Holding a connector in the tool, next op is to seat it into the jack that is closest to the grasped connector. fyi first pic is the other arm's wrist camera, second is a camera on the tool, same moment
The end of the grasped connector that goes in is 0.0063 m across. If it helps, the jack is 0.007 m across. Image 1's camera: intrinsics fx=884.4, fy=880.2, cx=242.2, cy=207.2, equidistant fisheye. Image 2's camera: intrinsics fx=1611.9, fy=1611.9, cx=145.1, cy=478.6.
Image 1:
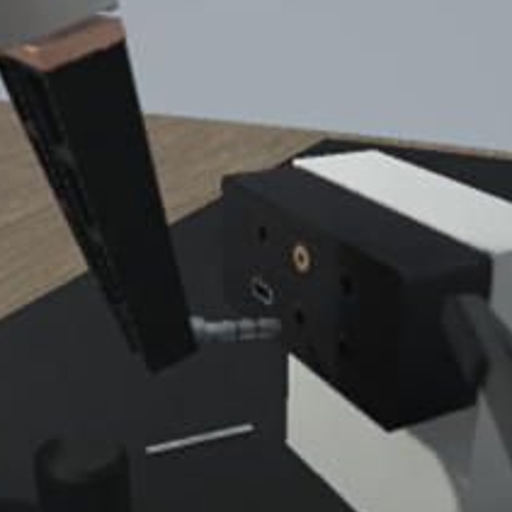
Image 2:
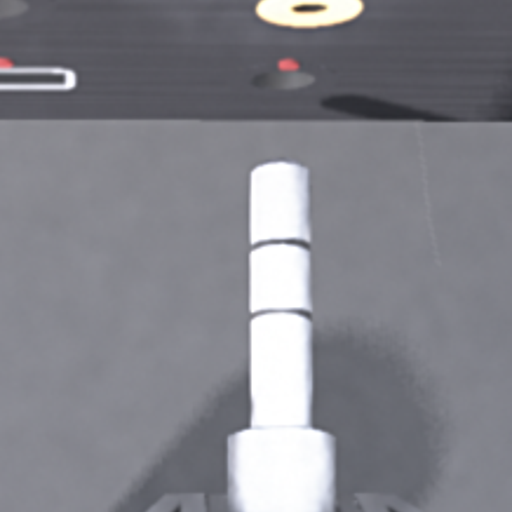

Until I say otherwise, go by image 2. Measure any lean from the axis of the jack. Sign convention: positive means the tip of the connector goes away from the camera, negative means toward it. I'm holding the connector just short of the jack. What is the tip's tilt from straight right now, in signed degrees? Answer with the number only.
7.4
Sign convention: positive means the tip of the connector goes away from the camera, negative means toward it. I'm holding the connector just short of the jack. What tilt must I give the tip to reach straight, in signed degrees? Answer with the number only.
-7.4
